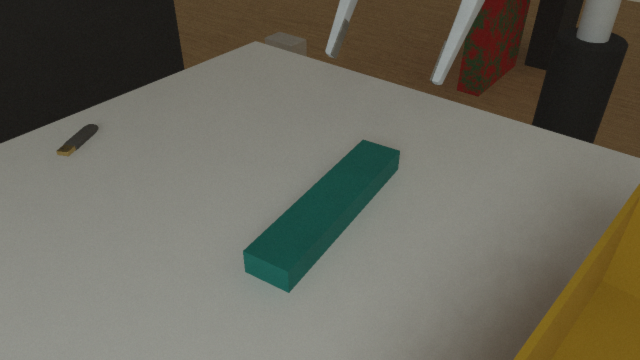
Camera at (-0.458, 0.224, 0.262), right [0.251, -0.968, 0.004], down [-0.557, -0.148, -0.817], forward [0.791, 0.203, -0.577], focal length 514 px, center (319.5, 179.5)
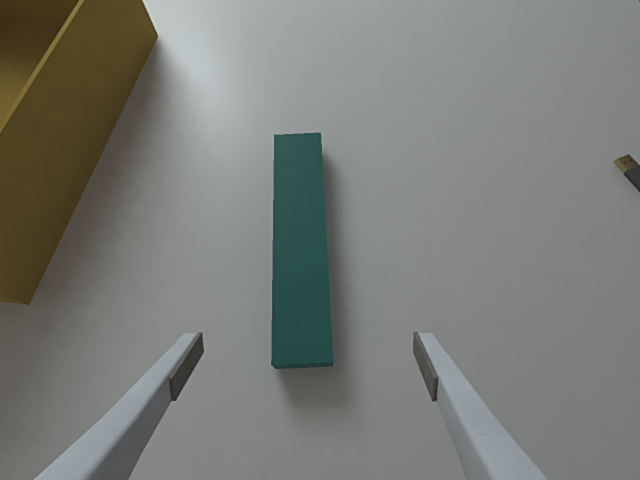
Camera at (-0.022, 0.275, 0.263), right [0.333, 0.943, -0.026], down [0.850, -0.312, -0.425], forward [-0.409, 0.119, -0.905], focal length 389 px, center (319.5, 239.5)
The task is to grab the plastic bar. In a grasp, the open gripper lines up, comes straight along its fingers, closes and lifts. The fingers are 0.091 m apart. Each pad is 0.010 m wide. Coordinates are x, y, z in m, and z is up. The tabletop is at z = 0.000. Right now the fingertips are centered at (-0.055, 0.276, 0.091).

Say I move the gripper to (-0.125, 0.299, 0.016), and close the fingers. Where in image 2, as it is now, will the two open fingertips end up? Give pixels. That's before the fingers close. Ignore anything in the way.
(247, 255) and (379, 254)

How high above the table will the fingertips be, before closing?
0.016 m

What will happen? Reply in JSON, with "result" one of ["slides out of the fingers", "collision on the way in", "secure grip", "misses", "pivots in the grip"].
{"result": "secure grip"}

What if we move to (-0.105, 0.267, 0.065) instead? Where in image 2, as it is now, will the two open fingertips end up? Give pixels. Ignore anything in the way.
(182, 270) and (349, 269)

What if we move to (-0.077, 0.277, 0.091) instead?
(196, 296) and (395, 295)
